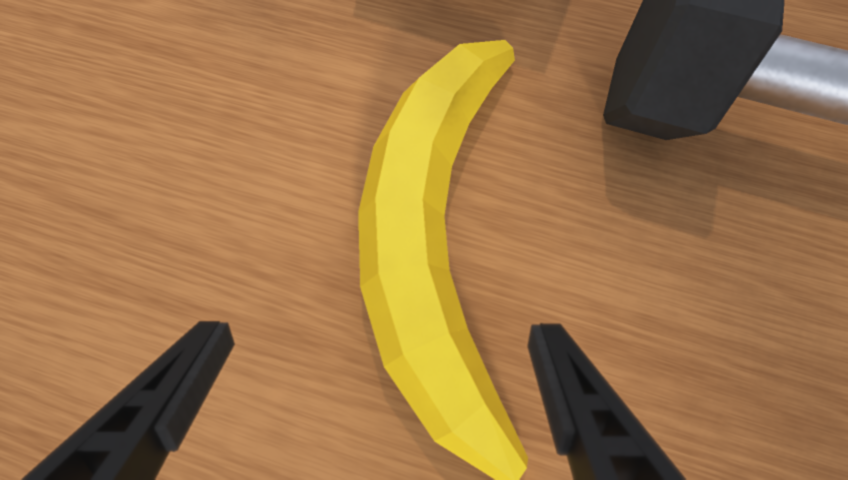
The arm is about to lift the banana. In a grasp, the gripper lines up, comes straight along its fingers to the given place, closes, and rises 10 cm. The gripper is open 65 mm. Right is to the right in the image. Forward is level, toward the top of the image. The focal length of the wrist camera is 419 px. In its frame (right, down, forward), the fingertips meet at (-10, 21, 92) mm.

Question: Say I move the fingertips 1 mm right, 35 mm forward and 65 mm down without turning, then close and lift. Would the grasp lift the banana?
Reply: Yes

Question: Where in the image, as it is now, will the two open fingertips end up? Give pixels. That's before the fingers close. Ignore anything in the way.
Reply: (319, 261) and (485, 262)
